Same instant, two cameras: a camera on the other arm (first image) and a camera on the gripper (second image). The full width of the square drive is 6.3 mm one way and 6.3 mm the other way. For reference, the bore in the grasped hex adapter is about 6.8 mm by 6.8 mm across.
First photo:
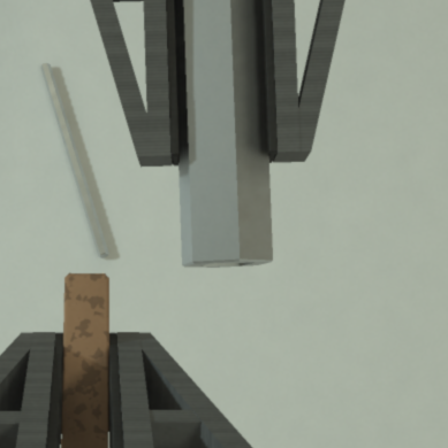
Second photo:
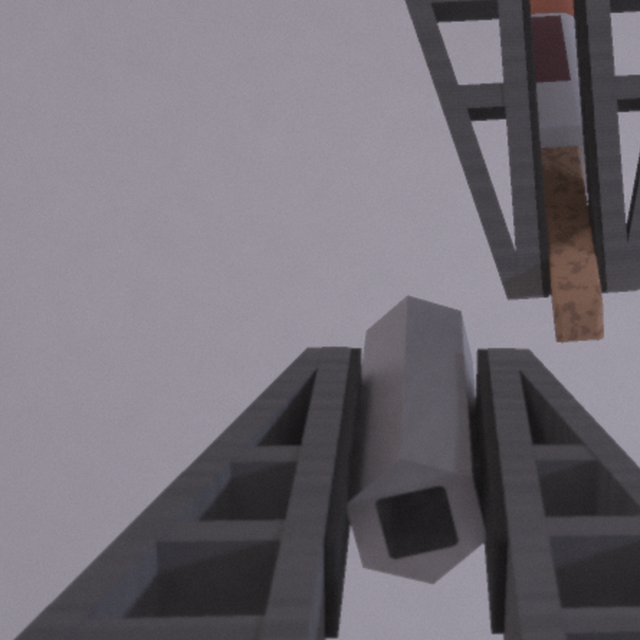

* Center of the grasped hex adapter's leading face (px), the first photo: x=227, y=264
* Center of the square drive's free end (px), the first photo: x=87, y=279
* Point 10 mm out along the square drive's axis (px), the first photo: x=87, y=216
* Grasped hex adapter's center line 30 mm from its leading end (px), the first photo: x=219, y=65
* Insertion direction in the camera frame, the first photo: [0.04, 0.93, -0.38]
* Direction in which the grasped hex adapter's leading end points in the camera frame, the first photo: [0.04, 1.00, -0.07]
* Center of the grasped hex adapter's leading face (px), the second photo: x=420, y=344
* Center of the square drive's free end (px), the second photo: x=579, y=326
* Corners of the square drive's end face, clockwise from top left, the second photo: x=558, y=312, x=599, y=309, x=600, y=340, x=560, y=343
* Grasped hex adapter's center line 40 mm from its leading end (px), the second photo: x=417, y=498
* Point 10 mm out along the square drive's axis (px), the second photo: x=586, y=378
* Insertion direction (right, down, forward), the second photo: [-0.11, -0.62, 0.78]
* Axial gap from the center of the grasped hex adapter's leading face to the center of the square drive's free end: 2.2 mm
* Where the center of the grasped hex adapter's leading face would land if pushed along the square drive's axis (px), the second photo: x=420, y=333
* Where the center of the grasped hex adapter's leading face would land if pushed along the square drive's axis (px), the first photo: x=227, y=278

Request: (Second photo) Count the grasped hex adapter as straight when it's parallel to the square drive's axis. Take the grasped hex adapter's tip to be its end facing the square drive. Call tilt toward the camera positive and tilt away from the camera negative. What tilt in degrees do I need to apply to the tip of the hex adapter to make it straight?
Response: +18°

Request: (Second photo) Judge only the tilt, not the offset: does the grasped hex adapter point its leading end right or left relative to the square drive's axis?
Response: Left

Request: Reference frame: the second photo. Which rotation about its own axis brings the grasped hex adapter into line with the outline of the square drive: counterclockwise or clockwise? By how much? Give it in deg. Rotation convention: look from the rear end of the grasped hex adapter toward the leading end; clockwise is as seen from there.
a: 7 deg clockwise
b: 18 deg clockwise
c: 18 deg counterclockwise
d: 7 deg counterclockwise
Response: a

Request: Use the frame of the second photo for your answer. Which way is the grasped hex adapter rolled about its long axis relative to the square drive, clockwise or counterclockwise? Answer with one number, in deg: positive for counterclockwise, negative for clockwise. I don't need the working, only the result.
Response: +7

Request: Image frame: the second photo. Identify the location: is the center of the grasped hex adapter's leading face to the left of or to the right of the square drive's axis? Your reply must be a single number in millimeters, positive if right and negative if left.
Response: -20.5

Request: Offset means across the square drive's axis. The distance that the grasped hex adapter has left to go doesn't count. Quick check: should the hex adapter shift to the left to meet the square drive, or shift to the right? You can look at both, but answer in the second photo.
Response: It should shift to the right.

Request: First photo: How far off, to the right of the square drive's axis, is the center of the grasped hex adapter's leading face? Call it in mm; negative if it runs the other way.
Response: +20.5

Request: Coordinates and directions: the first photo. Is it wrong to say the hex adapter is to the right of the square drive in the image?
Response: No

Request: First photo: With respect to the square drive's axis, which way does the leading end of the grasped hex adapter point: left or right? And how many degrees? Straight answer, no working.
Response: Right, 1 deg

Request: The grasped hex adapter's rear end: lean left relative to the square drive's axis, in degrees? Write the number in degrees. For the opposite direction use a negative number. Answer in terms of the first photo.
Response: +1
